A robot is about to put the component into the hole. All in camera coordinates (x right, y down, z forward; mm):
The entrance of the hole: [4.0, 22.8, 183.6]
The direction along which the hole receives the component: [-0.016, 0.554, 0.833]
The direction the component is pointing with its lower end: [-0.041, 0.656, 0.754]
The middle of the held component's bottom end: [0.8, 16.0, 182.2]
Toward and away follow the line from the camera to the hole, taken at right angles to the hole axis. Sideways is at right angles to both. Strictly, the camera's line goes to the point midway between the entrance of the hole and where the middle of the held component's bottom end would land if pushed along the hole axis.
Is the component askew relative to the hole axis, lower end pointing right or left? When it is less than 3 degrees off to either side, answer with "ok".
ok
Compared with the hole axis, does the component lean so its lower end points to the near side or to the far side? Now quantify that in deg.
Near side, 7 degrees
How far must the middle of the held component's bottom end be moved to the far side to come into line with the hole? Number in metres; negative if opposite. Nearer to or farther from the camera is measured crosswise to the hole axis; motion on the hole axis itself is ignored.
-0.005
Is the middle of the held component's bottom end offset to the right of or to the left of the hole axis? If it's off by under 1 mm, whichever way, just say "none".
Left
